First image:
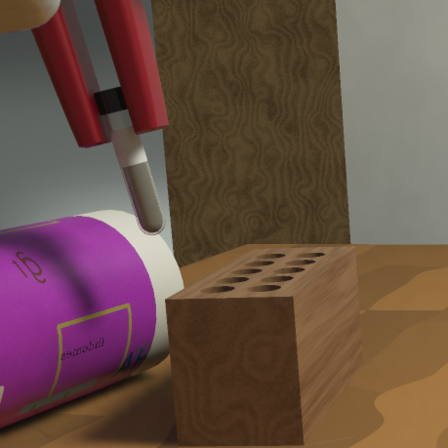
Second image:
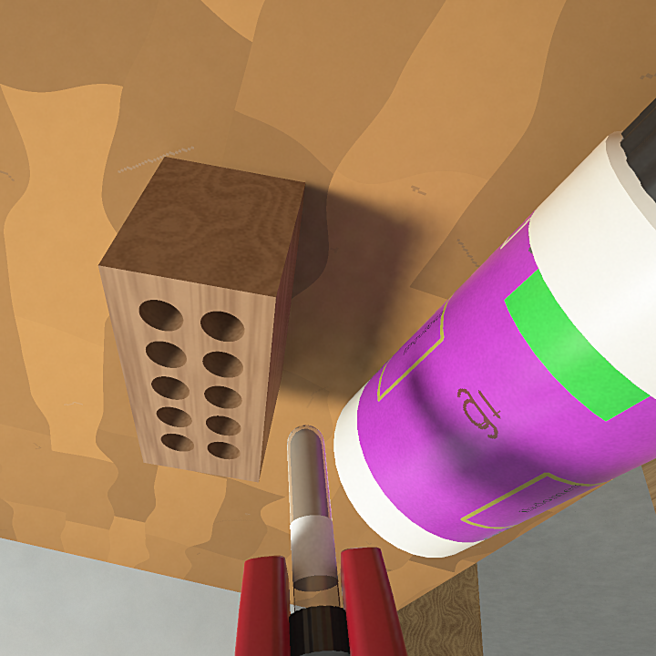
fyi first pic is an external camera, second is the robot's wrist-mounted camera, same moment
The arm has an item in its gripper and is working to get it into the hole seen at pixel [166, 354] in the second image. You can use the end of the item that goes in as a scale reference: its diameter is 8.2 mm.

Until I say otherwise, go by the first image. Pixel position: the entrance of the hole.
(276,279)
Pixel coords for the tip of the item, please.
(155,234)
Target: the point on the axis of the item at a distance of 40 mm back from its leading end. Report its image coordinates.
(116,107)
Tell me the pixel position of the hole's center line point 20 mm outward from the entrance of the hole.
(272,214)
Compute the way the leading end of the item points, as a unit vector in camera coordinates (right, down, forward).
[0.25, 0.95, 0.17]
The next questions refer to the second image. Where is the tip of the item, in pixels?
(304,428)
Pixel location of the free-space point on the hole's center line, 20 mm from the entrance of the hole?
(137,424)
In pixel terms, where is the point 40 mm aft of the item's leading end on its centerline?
(318,622)
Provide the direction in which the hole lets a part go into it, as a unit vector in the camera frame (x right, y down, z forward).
[0.12, -0.73, 0.68]
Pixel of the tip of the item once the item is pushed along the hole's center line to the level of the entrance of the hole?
(313,374)
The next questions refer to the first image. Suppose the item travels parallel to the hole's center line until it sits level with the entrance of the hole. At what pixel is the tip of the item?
(159,283)
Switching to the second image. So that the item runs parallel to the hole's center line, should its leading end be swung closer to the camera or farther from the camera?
Closer
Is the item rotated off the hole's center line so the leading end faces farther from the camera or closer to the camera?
Farther
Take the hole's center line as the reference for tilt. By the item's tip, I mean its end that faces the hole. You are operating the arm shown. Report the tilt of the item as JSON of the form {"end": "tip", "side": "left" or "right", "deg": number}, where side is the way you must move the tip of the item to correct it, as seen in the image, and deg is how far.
{"end": "tip", "side": "right", "deg": 11}
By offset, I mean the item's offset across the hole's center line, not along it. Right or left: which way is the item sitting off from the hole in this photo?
right
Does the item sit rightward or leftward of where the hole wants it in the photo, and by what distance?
Rightward, 36 mm
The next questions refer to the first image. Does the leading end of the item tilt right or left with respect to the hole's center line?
Right
